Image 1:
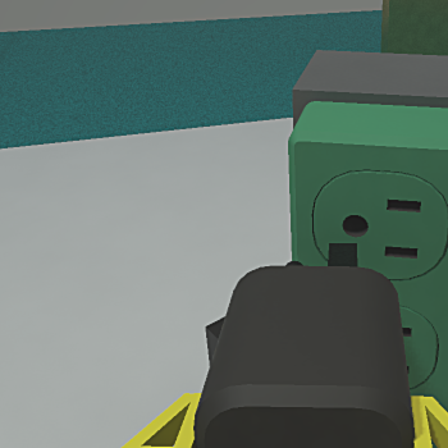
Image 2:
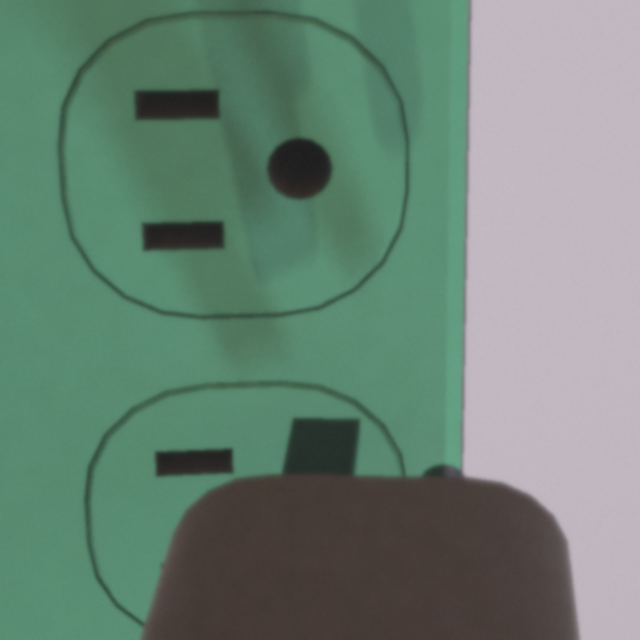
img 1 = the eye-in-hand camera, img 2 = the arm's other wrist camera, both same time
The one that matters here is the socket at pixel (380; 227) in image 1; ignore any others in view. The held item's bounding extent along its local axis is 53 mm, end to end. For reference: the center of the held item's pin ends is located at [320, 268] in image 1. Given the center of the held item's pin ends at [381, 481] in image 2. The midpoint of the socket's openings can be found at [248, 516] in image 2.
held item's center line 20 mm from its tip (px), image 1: [315, 324]
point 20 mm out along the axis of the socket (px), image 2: [243, 634]
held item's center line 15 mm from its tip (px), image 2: [373, 578]
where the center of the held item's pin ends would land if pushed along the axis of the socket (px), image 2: [376, 444]
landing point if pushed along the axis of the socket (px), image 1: [325, 250]

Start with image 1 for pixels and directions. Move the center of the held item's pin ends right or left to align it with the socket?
right

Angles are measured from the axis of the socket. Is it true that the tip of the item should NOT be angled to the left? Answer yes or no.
yes

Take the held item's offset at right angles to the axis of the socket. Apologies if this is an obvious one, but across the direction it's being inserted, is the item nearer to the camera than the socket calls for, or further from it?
further

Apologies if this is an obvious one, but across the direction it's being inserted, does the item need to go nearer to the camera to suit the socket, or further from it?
nearer

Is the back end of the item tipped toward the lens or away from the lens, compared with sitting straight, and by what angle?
Toward the lens, 4°

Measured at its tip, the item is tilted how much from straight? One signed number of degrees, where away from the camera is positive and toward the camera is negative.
+4°
